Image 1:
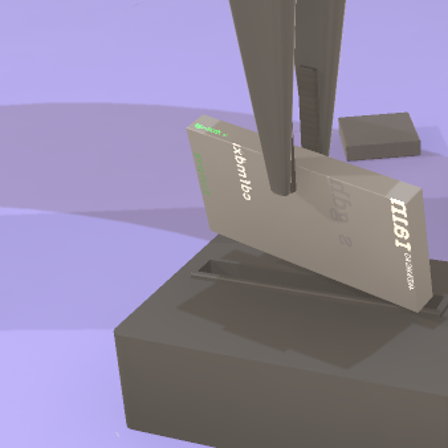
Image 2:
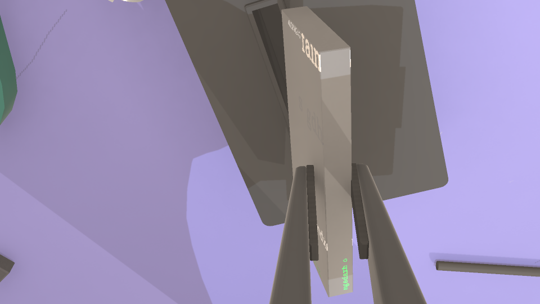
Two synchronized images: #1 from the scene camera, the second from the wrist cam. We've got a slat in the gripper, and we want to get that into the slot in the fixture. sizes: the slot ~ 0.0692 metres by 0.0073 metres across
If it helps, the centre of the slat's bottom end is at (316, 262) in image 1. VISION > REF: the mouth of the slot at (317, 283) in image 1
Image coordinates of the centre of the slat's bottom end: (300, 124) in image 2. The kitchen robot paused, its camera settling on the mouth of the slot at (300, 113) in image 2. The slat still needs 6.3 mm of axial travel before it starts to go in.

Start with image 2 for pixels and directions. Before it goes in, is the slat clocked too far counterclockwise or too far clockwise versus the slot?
clockwise

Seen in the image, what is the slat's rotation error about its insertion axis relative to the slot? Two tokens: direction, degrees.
clockwise 14.0

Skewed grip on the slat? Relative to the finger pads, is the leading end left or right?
left
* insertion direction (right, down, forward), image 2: [0.02, -0.57, 0.82]
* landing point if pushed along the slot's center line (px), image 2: (300, 113)

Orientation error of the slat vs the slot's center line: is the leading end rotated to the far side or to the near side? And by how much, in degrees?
far side, 5.3 deg

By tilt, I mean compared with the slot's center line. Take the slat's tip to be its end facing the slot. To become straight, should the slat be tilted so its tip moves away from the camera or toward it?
It should be tilted so its tip moves toward the camera.
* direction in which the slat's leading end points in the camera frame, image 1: [0.12, 0.77, 0.63]
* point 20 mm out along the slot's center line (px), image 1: (313, 215)
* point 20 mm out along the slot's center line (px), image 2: (302, 150)

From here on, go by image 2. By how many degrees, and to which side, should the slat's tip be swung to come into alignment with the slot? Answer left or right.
13.8 degrees, right

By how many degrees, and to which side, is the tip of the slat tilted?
13.8° to the left
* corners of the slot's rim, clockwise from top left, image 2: (251, 11), (277, 3), (340, 196), (319, 201)
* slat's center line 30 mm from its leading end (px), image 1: (301, 173)
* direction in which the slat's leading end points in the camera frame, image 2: [-0.21, -0.47, 0.86]
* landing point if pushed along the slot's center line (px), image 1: (317, 283)
